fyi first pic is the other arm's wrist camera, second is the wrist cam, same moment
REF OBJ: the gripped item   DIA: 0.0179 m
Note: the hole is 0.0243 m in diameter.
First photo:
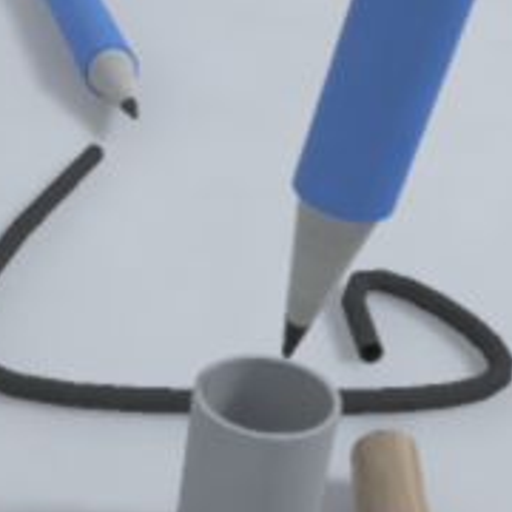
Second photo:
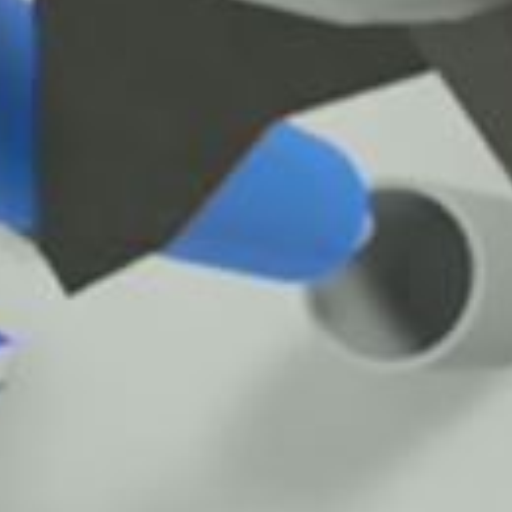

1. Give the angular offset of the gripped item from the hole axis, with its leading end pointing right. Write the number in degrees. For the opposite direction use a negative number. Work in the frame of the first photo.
-8

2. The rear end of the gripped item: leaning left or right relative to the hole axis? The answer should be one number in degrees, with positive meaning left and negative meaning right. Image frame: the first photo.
-8

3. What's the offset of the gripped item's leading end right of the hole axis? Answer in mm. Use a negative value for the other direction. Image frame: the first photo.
+2.1

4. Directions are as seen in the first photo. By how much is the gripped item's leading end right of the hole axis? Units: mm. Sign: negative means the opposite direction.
+2.1

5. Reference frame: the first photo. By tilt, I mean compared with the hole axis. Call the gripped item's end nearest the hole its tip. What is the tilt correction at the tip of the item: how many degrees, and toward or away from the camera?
2° toward the camera

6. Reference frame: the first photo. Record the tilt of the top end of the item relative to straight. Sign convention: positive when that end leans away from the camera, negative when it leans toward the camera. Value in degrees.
-2°

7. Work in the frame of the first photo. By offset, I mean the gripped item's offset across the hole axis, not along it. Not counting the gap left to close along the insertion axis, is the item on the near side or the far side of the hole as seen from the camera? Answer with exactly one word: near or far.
far

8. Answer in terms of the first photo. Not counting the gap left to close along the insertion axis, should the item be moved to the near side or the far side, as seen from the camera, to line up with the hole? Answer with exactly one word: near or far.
near
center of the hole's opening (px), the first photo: (267, 394)
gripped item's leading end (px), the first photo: (286, 355)
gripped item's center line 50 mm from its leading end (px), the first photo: (372, 112)
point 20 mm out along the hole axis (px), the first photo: (283, 301)
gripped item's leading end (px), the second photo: (369, 233)
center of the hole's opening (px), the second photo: (389, 273)
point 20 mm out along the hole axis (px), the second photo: (329, 268)
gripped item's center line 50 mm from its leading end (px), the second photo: (249, 193)
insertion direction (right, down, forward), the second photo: [0.56, 0.00, 0.83]
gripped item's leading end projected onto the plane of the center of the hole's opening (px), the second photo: (386, 236)
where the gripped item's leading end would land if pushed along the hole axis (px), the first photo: (281, 382)

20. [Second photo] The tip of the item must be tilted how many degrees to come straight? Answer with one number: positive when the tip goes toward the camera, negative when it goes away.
+7°

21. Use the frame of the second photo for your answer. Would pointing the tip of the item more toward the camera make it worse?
No
